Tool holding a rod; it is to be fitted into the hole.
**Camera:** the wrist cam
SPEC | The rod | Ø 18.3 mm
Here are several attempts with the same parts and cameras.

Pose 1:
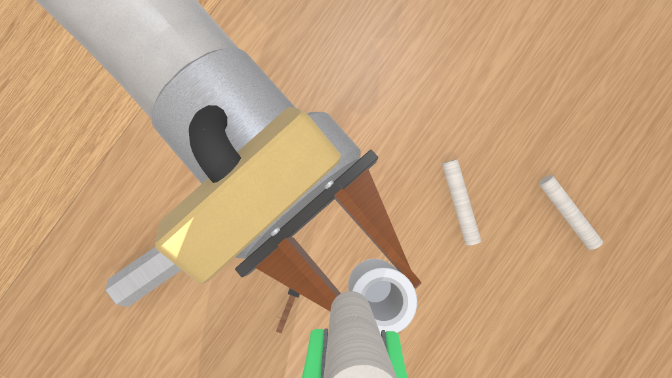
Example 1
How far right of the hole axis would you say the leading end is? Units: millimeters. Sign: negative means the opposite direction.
-16
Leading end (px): (350, 311)
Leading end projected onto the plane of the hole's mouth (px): (350, 309)
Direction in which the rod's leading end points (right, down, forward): [0.01, 0.08, 1.00]

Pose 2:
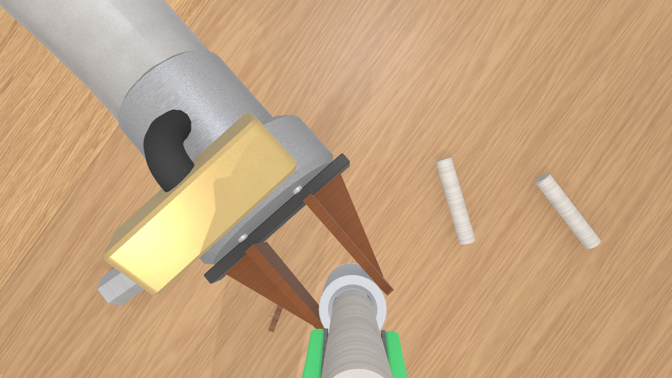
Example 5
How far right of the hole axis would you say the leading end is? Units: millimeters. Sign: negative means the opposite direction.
0
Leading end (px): (352, 310)
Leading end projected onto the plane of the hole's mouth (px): (352, 309)
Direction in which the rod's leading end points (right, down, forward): [0.03, 0.07, 1.00]

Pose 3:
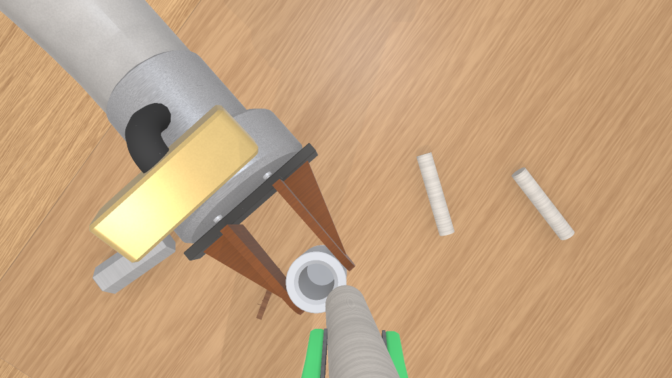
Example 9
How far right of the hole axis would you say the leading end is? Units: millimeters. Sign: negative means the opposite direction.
15
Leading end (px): (345, 305)
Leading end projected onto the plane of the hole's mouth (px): (345, 296)
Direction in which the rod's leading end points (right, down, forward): [-0.04, 0.02, 1.00]

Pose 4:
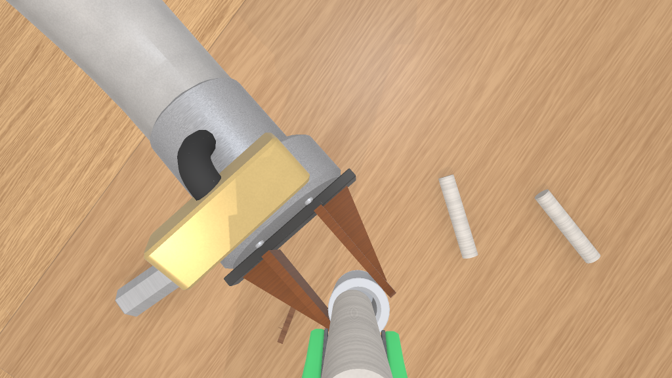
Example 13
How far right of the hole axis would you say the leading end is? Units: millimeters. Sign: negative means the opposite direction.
-3
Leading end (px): (352, 310)
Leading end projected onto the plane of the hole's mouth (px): (352, 302)
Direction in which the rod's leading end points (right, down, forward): [0.03, 0.07, 1.00]

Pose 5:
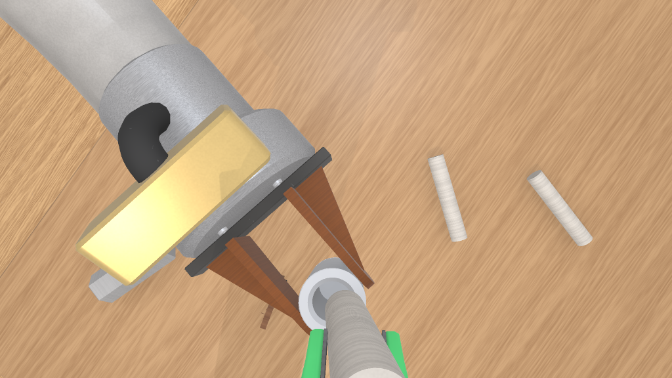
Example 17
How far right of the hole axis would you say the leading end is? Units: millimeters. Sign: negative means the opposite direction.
6
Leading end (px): (345, 310)
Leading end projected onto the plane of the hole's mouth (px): (345, 309)
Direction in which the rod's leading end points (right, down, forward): [-0.04, 0.07, 1.00]

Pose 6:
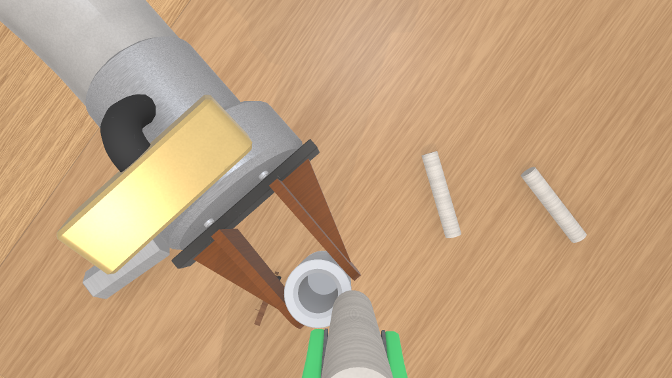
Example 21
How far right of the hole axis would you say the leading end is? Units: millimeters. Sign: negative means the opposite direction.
16
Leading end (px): (352, 310)
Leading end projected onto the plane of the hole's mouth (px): (352, 310)
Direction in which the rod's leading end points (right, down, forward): [0.03, 0.08, 1.00]

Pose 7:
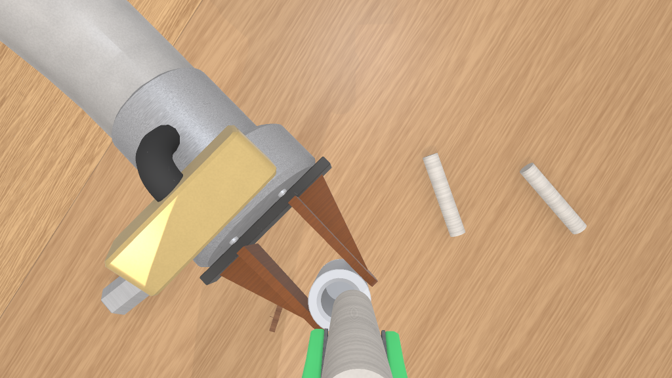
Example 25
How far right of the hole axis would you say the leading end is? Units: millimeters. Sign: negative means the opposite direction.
6
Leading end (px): (352, 310)
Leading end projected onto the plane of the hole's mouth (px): (352, 303)
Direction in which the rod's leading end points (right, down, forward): [0.03, 0.07, 1.00]

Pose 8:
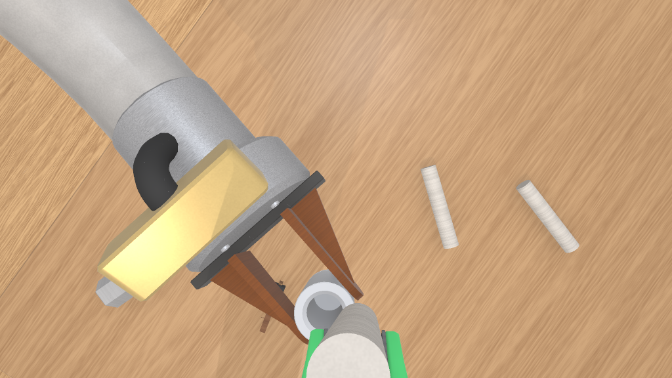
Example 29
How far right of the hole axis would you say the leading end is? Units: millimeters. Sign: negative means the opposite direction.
16
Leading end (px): (357, 324)
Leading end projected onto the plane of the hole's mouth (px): (356, 313)
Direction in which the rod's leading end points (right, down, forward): [0.07, 0.20, 0.98]
